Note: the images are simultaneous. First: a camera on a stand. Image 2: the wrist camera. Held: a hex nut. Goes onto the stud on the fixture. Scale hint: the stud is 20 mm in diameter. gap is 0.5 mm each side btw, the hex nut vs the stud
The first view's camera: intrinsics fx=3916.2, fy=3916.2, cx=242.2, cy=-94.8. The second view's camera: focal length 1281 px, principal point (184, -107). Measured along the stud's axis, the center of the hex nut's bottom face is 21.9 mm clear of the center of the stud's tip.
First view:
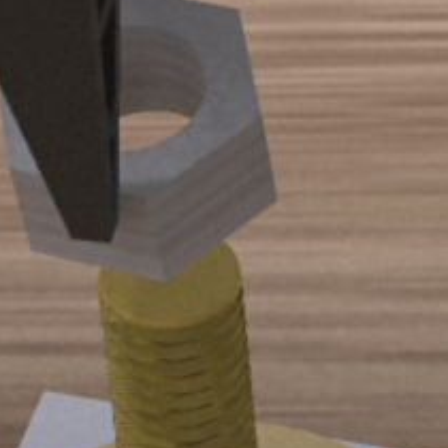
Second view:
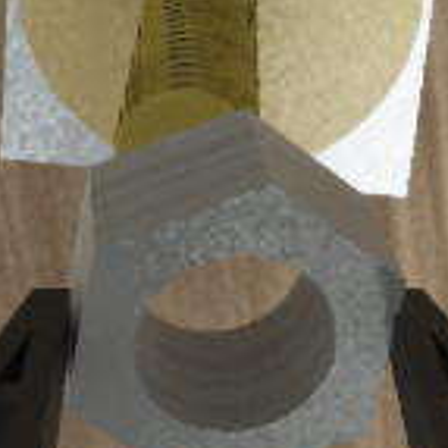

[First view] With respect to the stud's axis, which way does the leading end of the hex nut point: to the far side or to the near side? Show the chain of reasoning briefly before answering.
Leading end at (145, 173)
10 mm back along its center line: (133, 123)
If it were straight, that would be at (138, 115)
The difference has a component of 6.6 px to the near side
At about 5.22 px/mm, that's 6.6 / 5.22 = 1.3 mm
Its tail end leans asin(1.3 / 10) = 7° that way, so its leading end points to the far side
Final answer: far side
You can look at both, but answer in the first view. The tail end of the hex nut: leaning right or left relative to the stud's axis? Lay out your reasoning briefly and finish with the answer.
Leading end at (145, 173)
10 mm back along its center line: (133, 123)
If it were straight, that would be at (138, 115)
The difference has a component of 6.0 px left
At about 7.86 px/mm, that's 6.0 / 7.86 = 0.8 mm
Its tail end leans asin(0.8 / 10) = 5° that way, so its leading end points right
Final answer: left
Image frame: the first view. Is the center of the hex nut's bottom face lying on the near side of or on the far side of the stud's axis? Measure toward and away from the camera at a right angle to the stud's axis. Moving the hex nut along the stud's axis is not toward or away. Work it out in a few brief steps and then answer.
The first view: leading end at (145, 173), stud at (168, 272)
The second view: leading end at (215, 252), stud at (186, 161)
Let g be the gap along the axis, d the offset away from the first view's camera, and s the offset to the right in the first view
s ≈ -1.6 mm
In the first view it looks 13.0 mm out along the axis: 0.72 g + 0.69 d = 13.0
In the second view it looks 4.3 mm across the axis (right is positive): -0.93 d - 0.37 s = 4.3
Solving: g = 21.9 mm, d = -4.0 mm
Final answer: near side
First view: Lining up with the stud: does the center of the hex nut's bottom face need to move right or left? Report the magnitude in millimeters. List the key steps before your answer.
Leading end at (145, 173), stud at (168, 272)
Gap along the axis ≈ 21.9 mm
Pushed straight on, it lands at (158, 294)
Its miss has a component of 12.3 px left
Scale that way ≈ 7.53 px/mm
Offset = 12.3 / 7.53 = 1.6 mm
Final answer: right, 1.6 mm
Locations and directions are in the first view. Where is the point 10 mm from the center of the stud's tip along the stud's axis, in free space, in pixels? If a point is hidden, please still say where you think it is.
(162, 217)
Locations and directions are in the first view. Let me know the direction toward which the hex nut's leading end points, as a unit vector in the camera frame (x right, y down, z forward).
[0.13, 0.68, 0.72]
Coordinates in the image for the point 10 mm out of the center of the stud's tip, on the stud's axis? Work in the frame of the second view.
(182, 198)
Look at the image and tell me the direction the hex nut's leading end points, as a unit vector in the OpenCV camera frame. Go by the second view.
[-0.10, -0.29, 0.95]
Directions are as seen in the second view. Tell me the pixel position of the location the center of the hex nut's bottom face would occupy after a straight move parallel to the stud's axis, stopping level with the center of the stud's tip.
(219, 164)
